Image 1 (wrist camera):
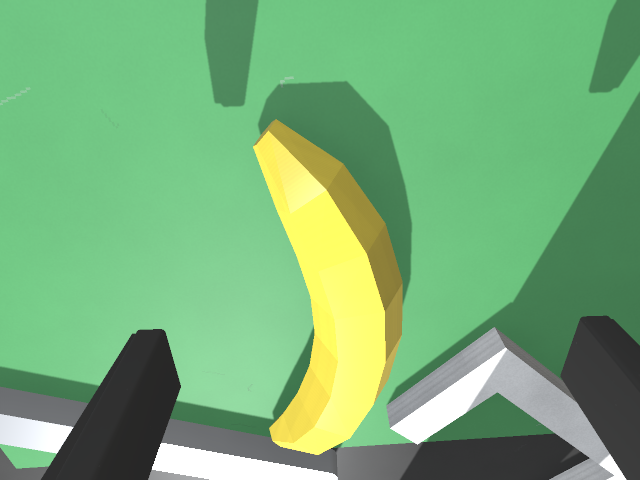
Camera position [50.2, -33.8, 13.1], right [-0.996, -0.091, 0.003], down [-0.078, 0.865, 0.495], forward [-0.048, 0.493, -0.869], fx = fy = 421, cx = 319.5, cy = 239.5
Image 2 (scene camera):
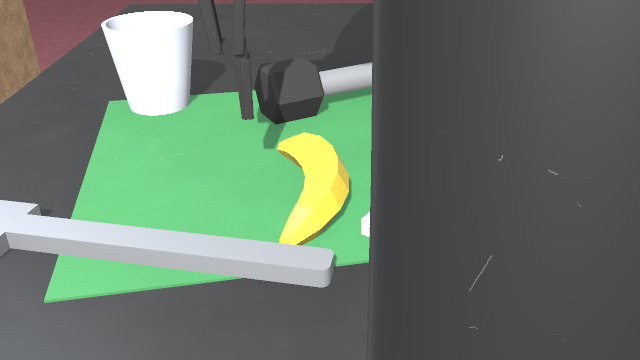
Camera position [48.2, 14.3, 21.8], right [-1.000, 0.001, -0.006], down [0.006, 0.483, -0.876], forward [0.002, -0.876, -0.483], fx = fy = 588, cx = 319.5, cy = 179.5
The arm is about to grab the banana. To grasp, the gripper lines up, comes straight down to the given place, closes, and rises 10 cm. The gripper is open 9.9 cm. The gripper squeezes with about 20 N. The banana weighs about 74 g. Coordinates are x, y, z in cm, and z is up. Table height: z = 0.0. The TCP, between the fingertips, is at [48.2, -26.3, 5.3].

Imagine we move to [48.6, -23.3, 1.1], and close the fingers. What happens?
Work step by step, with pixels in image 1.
Open fingertips: [205, 332] and [469, 324]
Their height above the table: 1.1 cm
Way in: clear.
The fingers overlap it by 1.7 cm from their tips.
Width at the pads: 3.3 cm
Once gripped, the pads press on it about 5° from head-on.
Weight: about 74 g
Center of mass: [337, 331], 0.8 cm horizontally from the middle of where it's gripped
The pads can hold that.
Answer: It's held firmly, and lifts cleanly.

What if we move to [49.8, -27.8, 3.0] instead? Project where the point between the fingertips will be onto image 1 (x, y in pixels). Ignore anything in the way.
[315, 247]

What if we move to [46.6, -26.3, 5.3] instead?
[434, 357]

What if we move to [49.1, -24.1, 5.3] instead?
[327, 409]
